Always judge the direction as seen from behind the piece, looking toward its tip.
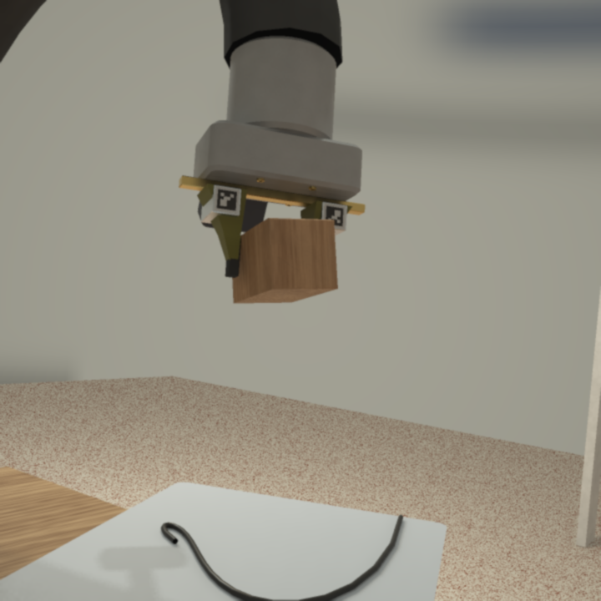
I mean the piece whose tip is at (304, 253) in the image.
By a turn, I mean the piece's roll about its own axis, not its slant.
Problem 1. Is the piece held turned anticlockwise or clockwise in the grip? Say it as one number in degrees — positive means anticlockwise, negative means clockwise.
-6.6

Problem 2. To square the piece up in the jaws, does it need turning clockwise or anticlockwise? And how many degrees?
6.6 degrees anticlockwise

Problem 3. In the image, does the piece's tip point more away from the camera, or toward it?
Toward
